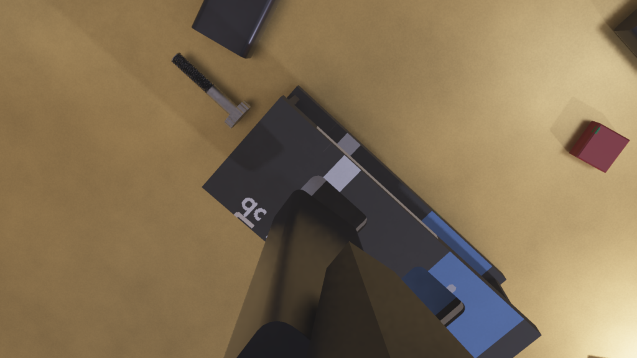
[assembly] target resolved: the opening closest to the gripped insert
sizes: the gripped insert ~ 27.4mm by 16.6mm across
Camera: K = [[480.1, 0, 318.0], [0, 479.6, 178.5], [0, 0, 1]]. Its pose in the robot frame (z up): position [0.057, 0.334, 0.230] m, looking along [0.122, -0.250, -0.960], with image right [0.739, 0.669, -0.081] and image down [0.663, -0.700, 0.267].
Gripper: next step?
Swing the gripped insert's tail end 4° left and 8° farther from the camera, pivoting on its leading end. Twist it 6° clockwise, as seen from its tail end. Move the gripped insert 4 mm right. Then slide it straight in.
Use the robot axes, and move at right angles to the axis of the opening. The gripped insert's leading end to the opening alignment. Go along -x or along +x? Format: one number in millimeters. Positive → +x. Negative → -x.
3
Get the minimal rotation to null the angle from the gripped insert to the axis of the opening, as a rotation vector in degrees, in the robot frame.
[9, 1, 0]
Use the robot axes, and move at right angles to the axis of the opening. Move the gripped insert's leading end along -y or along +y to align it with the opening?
+y
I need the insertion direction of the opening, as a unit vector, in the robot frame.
[0.00, 0.00, -1.00]
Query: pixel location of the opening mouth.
[329, 211]
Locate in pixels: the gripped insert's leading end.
[315, 227]
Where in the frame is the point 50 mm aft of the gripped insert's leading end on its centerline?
[315, 278]
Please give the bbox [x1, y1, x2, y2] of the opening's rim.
[287, 171, 371, 250]
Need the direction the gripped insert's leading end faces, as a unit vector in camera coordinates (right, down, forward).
[-0.01, -0.15, 0.99]
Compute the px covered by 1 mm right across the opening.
2.6
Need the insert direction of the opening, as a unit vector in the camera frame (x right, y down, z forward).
[0.08, -0.27, 0.96]
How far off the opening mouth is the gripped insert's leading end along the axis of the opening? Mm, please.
19 mm
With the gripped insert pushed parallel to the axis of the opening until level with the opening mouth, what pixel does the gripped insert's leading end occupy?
[319, 209]
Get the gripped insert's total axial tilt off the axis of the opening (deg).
9°
